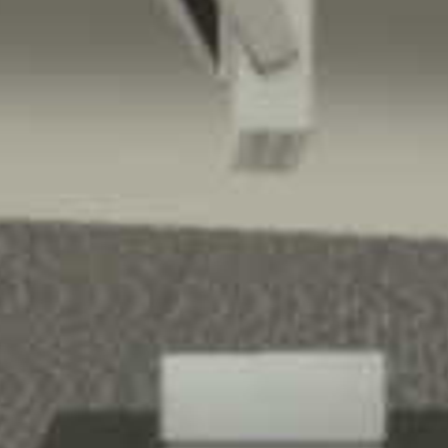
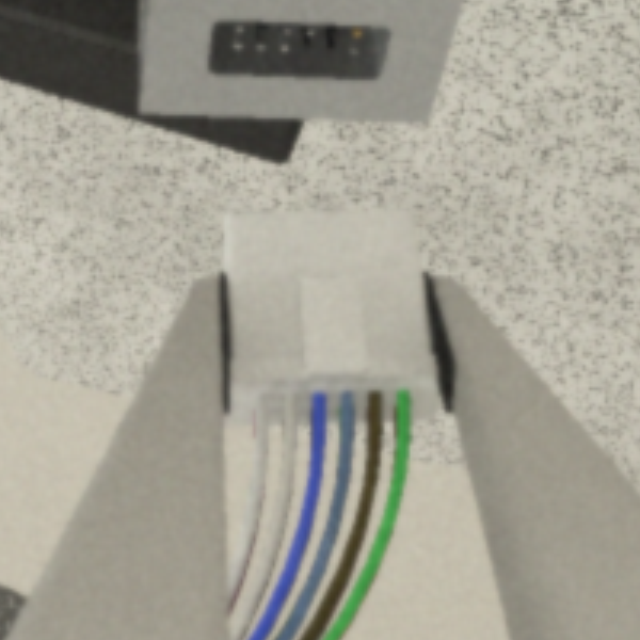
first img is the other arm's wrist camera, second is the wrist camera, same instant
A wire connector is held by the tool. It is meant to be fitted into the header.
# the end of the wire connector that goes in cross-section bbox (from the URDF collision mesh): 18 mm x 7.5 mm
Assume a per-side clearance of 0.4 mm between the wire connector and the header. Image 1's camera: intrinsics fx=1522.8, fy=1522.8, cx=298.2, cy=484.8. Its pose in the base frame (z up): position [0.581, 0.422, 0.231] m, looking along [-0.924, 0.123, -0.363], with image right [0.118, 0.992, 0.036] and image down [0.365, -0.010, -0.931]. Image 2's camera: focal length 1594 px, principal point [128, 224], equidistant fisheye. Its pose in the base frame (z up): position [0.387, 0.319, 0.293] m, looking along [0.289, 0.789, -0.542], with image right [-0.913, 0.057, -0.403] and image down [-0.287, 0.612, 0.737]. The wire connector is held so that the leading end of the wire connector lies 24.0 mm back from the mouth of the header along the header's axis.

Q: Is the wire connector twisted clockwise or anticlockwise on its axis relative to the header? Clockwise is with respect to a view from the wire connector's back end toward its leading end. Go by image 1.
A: anticlockwise
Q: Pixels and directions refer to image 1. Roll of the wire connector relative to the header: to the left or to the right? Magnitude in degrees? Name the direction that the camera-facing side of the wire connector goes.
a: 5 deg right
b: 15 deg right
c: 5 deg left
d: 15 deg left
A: a
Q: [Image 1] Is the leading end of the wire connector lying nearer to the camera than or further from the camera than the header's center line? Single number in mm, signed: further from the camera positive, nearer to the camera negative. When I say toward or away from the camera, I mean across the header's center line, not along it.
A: 0
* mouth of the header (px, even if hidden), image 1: [273, 372]
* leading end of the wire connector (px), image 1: [269, 153]
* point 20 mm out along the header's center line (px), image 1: [271, 189]
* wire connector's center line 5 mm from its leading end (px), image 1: [269, 107]
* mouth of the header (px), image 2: [298, 50]
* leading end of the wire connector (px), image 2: [317, 232]
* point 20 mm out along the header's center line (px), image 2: [313, 200]
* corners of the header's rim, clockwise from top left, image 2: [213, 19], [393, 27], [379, 81], [206, 74]
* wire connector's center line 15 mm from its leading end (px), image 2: [329, 365]
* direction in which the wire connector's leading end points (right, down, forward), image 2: [0.00, -0.79, 0.61]
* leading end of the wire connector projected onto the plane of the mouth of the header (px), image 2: [300, 49]
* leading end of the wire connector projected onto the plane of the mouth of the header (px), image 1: [271, 373]
